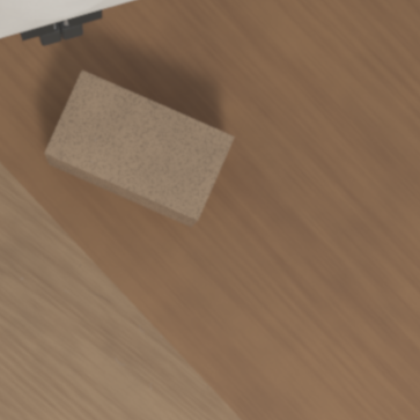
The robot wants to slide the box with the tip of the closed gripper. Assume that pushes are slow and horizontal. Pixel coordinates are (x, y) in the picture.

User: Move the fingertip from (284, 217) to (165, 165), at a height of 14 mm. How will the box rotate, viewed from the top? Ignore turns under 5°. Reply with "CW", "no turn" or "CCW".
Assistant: no turn
